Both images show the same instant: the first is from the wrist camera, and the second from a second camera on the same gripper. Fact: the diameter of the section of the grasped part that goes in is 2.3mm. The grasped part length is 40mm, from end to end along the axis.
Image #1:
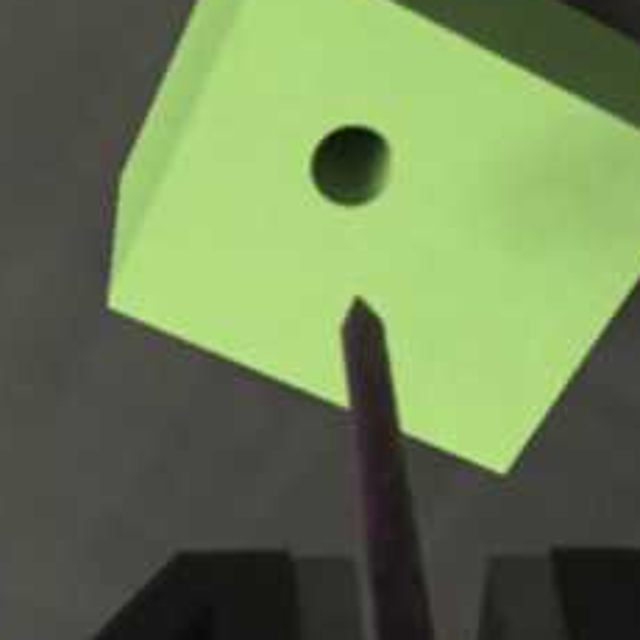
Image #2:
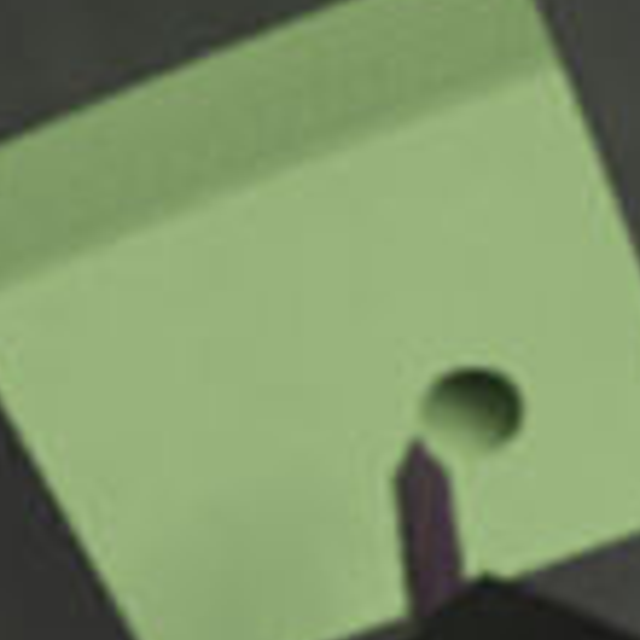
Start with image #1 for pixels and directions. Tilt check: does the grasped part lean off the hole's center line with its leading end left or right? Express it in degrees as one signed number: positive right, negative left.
0
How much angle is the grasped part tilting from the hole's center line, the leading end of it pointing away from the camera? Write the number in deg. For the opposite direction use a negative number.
-1
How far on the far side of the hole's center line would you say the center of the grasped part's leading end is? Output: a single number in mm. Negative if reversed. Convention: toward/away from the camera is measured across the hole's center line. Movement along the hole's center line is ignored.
4.0
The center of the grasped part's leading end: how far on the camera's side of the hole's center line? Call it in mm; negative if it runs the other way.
-4.0
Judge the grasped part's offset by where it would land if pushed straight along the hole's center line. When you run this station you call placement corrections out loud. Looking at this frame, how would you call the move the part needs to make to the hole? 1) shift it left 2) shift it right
2
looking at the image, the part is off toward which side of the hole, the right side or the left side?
the left side
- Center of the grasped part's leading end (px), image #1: (357, 297)
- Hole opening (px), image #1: (352, 166)
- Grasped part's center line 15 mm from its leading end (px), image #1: (380, 457)
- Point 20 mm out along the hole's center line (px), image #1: (378, 351)
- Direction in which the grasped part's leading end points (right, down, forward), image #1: [-0.03, -0.69, 0.72]
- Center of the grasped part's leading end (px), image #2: (415, 438)
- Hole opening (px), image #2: (472, 412)
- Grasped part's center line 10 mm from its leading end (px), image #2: (433, 573)
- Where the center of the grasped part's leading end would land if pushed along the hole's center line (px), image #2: (401, 357)
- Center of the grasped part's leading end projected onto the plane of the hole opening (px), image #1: (349, 237)
